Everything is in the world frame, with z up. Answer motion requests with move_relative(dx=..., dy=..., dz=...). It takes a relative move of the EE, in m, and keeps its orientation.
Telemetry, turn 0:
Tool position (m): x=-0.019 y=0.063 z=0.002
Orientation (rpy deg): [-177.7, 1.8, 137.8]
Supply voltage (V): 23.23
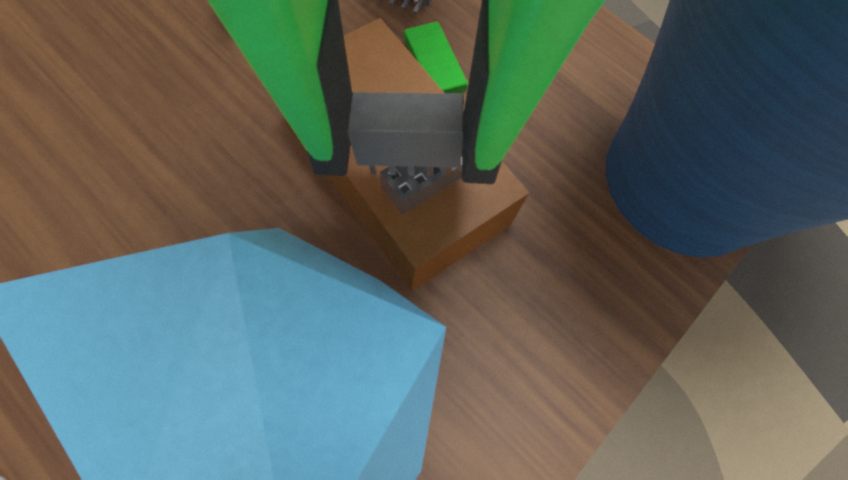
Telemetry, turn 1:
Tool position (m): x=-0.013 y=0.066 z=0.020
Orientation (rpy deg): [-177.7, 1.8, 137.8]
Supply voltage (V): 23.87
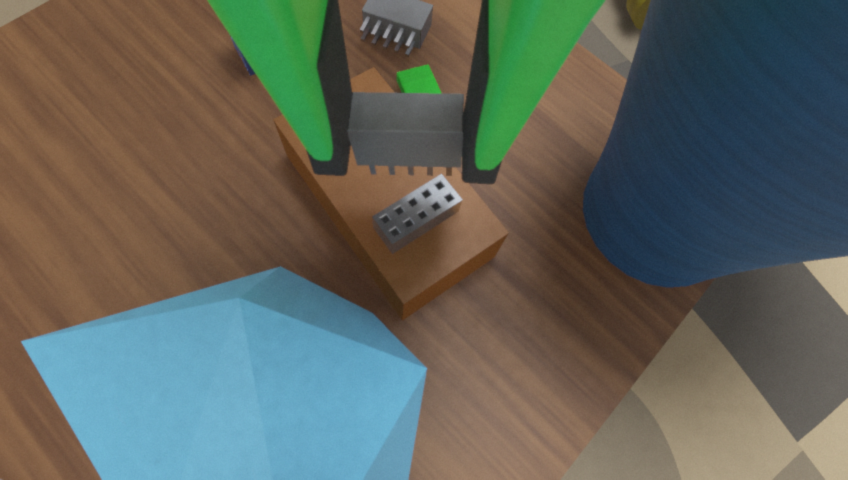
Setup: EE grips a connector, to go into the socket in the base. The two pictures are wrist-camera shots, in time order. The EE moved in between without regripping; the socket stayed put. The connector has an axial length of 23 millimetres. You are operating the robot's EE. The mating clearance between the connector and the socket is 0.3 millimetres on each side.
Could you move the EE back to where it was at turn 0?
move_relative(dx=-0.006, dy=-0.003, dz=-0.018)
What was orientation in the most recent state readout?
[-177.7, 1.8, 137.8]
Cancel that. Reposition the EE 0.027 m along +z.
move_relative(dx=0.000, dy=0.000, dz=0.027)
